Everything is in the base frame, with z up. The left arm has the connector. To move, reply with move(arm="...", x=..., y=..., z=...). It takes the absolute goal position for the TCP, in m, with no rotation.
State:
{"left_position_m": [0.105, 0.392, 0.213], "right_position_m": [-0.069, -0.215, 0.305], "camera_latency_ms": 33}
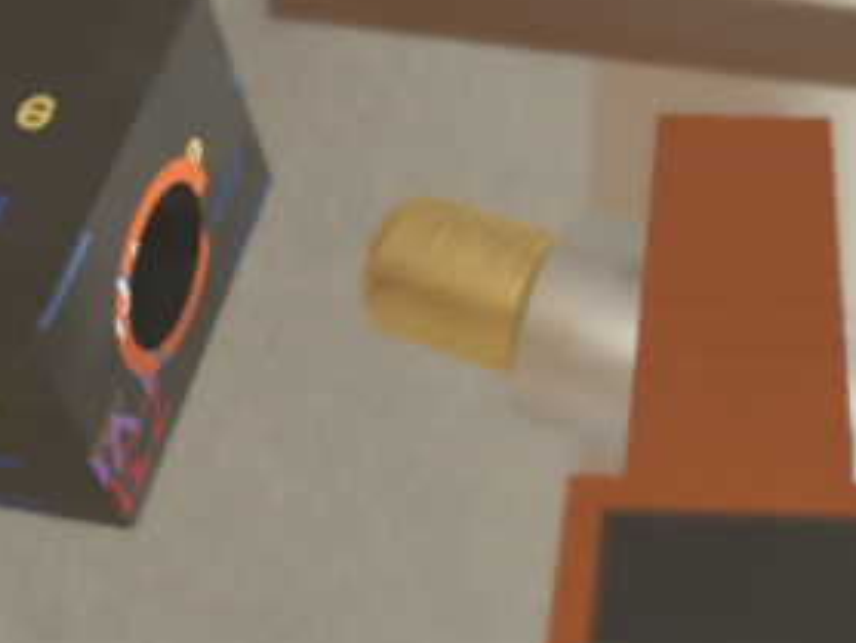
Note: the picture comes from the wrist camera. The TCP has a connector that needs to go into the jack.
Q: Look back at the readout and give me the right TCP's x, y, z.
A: [-0.069, -0.215, 0.305]
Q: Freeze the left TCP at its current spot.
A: move(arm="left", x=0.105, y=0.392, z=0.213)
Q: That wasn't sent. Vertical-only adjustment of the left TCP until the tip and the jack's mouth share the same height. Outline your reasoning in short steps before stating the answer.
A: Now at [0.105, 0.392, 0.213]
Move by [0.000, 0.000, -0.009]
x: 0.105 + 0.000 = 0.105
y: 0.392 + 0.000 = 0.392
z: 0.213 - 0.009 = 0.204
Final answer: move(arm="left", x=0.105, y=0.392, z=0.204)
